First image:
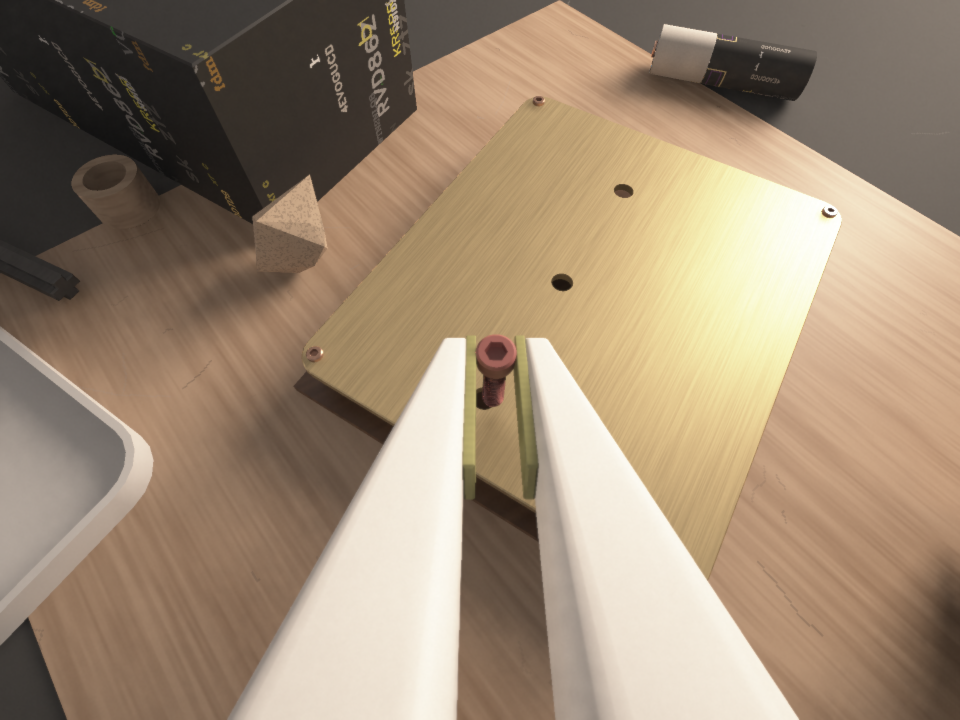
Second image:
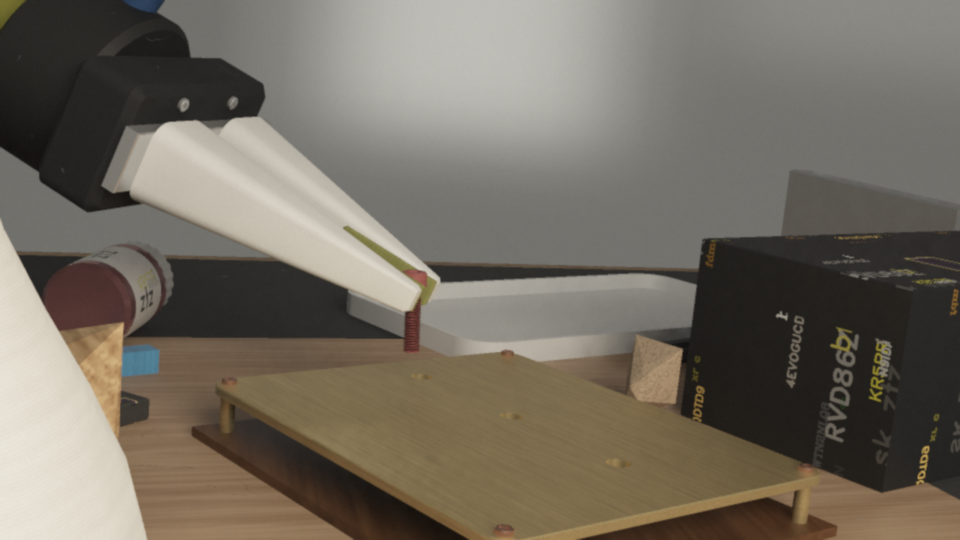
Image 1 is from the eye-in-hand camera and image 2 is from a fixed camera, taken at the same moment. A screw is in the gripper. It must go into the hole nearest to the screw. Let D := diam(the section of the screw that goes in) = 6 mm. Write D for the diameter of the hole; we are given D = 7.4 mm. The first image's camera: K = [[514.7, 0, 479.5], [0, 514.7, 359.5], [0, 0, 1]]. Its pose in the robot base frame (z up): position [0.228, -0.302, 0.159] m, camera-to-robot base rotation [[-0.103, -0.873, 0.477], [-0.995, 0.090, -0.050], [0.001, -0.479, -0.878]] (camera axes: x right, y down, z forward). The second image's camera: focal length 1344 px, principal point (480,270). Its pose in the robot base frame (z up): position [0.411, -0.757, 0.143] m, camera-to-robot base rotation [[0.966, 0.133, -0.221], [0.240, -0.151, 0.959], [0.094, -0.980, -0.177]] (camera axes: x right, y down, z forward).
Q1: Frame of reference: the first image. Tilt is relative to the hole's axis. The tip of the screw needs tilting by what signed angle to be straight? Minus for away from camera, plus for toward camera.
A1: +3°
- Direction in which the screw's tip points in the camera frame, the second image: [-0.04, 0.99, 0.16]
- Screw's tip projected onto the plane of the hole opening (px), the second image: (409,376)
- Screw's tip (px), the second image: (411,351)
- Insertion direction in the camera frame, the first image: [0.00, 0.48, 0.88]
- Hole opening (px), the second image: (421,376)
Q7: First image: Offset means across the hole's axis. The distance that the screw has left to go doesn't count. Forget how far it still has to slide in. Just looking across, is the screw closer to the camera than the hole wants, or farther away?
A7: closer
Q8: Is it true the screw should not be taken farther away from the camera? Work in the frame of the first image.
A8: No
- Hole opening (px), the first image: (484,398)
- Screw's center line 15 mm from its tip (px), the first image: (494,375)
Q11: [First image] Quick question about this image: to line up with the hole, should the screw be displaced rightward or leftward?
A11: It should be displaced leftward.
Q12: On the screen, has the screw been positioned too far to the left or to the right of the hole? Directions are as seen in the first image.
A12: It has been positioned too far to the right.
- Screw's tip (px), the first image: (493,397)
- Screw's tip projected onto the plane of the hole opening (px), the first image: (492,410)
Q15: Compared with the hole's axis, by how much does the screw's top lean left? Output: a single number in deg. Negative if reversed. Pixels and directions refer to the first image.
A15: 0
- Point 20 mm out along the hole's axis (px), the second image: (426,321)
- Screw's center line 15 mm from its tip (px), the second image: (412,309)
